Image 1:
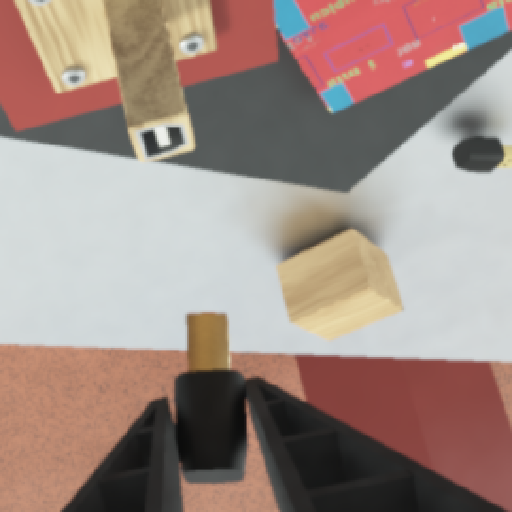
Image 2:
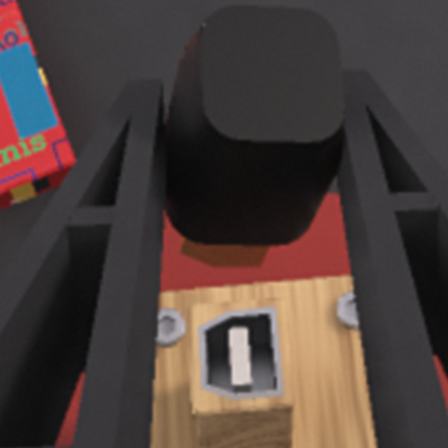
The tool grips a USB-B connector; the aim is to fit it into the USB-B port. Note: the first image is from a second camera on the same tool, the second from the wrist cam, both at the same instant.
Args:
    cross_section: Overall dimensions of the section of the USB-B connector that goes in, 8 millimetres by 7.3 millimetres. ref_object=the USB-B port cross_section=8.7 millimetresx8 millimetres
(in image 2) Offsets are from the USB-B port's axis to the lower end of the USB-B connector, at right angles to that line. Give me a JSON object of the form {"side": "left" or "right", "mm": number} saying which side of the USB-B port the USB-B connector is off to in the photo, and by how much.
{"side": "left", "mm": 0.9}

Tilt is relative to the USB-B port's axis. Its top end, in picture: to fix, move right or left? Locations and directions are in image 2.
left

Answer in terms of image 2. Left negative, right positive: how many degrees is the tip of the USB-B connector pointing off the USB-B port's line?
-10°

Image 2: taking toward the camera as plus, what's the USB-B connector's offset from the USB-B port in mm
-0.7 mm

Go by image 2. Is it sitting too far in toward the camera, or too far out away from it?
Too far out away from it

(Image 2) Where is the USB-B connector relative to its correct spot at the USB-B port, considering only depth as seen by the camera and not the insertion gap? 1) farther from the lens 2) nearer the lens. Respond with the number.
1
